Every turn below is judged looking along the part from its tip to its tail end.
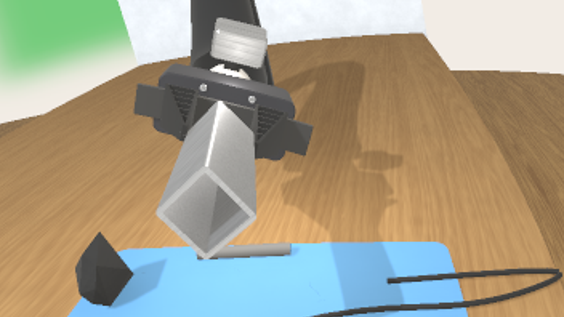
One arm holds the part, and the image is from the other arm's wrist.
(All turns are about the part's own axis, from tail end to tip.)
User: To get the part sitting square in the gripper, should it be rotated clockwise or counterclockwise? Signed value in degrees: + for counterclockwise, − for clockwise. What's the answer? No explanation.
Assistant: 32
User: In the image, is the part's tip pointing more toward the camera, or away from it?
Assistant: Toward
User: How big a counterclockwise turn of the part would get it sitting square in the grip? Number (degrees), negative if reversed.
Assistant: 32
